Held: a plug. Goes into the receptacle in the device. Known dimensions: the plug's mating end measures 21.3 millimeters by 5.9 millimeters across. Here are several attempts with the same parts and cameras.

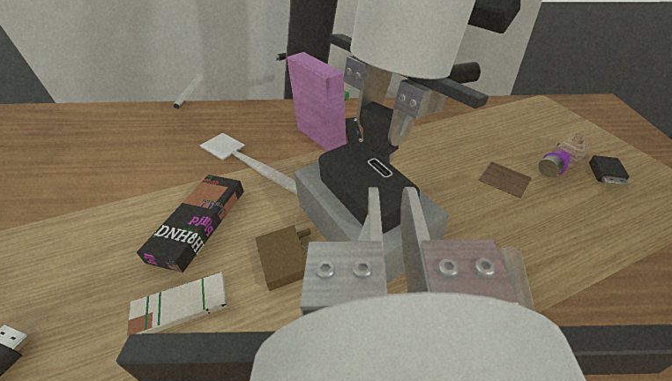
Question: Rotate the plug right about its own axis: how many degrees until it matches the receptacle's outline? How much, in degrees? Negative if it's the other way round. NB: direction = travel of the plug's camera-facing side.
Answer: -11
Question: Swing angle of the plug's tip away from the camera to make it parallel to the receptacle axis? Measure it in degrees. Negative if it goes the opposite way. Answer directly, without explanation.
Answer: +1
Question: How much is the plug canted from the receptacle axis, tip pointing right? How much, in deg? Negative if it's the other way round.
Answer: +2
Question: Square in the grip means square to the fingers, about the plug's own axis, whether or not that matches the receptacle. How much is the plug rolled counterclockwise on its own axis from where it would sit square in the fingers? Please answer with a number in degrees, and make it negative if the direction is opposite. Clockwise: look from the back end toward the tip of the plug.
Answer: 0
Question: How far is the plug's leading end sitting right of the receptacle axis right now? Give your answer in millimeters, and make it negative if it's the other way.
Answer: +0.1
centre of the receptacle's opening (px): [379, 167]
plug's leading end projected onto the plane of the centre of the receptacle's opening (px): [380, 167]
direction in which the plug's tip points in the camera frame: [0.03, 0.75, 0.66]

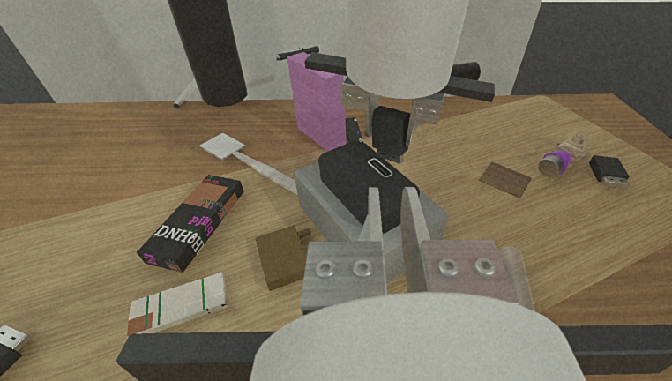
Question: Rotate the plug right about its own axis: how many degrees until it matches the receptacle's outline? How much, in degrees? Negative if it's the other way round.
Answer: -21
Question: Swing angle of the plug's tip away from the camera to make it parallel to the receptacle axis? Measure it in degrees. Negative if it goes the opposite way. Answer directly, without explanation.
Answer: +4
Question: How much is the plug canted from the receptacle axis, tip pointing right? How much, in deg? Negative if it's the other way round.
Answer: +3
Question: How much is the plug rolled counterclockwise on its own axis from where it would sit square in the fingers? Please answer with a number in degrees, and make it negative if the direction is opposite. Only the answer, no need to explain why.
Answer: -18
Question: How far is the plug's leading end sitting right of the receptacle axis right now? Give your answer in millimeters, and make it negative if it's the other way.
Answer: +7.1
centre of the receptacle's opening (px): [379, 167]
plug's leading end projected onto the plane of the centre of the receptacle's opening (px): [389, 164]
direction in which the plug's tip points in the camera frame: [0.03, 0.79, 0.62]

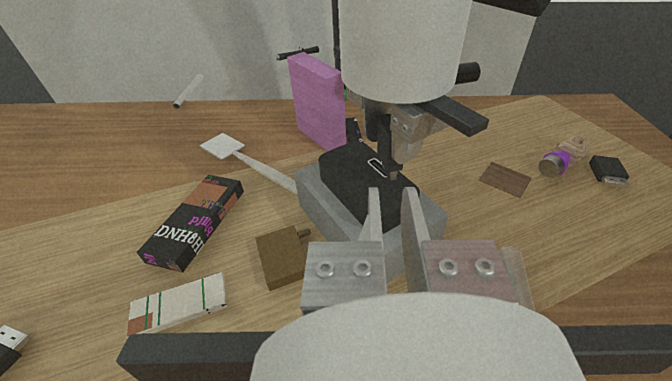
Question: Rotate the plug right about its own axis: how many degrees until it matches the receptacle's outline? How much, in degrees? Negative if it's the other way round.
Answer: +23
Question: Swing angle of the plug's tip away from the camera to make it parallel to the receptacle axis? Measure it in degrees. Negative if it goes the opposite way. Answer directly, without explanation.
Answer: 0
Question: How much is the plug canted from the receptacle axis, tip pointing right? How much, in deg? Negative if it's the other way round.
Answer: 0
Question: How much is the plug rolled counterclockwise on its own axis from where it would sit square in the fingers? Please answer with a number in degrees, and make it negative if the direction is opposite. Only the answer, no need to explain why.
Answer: -23
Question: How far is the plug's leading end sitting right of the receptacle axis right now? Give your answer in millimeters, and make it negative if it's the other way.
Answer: +6.5
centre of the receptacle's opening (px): [379, 167]
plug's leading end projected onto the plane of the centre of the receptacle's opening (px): [387, 181]
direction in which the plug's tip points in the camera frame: [-0.01, 0.74, 0.67]

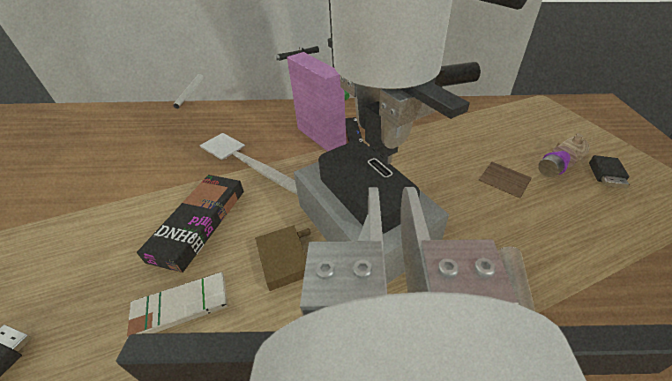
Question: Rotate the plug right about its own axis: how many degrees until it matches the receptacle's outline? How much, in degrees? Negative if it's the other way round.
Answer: 0
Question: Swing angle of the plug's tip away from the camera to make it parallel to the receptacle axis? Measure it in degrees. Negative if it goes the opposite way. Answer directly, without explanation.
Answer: 0
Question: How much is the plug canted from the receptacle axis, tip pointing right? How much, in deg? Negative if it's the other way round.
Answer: 0
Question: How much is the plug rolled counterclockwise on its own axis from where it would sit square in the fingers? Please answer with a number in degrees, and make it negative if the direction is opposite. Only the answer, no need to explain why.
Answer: 0
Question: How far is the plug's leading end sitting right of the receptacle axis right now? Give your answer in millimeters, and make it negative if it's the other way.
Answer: 0.0
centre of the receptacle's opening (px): [379, 167]
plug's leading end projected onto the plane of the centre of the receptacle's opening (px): [379, 167]
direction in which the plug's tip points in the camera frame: [-0.01, 0.74, 0.67]
